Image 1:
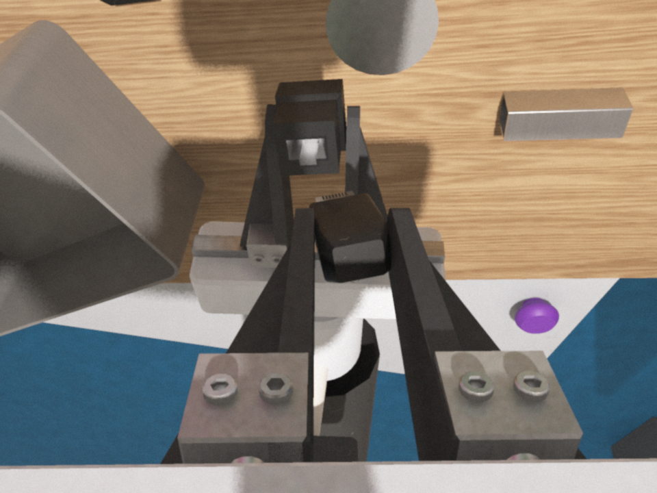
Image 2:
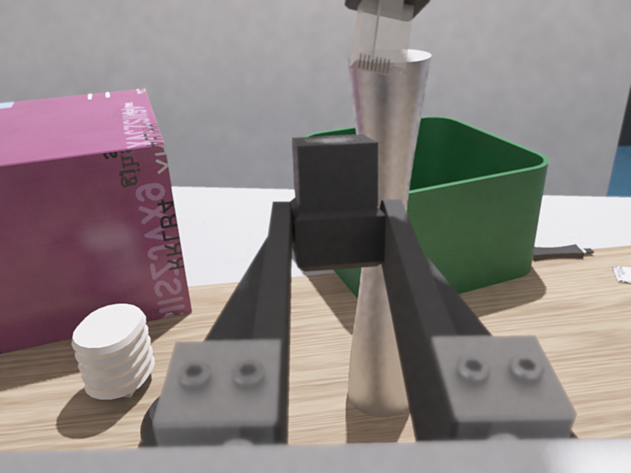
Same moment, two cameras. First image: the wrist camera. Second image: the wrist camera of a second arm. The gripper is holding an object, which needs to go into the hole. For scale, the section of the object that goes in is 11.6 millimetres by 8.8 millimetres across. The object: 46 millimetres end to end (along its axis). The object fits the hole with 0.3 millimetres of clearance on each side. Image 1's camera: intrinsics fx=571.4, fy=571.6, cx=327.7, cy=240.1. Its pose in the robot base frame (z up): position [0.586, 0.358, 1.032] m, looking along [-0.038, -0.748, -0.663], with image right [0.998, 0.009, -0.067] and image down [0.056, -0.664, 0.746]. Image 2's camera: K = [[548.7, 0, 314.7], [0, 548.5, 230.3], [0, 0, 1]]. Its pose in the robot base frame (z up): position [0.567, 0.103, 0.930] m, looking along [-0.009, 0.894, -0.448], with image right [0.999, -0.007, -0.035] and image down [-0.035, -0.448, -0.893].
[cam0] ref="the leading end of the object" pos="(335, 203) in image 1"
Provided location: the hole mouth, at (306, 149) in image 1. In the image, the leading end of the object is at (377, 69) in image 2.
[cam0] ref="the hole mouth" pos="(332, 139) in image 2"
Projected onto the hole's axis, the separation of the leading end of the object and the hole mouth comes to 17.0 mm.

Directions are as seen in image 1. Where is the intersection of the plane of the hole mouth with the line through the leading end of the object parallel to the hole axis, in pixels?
(338, 175)
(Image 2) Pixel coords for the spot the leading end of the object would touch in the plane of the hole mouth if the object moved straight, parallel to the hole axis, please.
(377, 142)
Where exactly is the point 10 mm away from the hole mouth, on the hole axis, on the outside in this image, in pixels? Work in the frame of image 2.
(331, 99)
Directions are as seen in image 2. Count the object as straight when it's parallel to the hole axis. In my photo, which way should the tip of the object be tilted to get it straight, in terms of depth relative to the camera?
Away from the camera
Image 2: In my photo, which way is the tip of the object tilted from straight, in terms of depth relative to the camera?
Toward the camera
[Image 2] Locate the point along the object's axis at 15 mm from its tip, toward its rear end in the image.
(385, 5)
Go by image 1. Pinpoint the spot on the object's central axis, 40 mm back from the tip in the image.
(356, 252)
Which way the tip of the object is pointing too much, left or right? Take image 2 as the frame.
It points too much to the left.
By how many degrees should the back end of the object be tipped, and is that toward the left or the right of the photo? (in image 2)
9°, toward the left.
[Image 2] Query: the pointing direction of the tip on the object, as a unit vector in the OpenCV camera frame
[-0.14, 0.99, -0.02]
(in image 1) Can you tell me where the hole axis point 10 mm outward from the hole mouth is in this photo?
(303, 165)
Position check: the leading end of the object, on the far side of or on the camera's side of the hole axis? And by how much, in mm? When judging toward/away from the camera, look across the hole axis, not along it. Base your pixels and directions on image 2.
Camera's side, 8 mm
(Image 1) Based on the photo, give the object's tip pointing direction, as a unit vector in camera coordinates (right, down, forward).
[-0.11, -0.36, 0.93]
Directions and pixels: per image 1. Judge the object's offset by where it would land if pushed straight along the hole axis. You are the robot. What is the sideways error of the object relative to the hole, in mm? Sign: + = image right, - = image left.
+11 mm
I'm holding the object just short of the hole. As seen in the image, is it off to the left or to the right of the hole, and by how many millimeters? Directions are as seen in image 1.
To the right, 11 mm
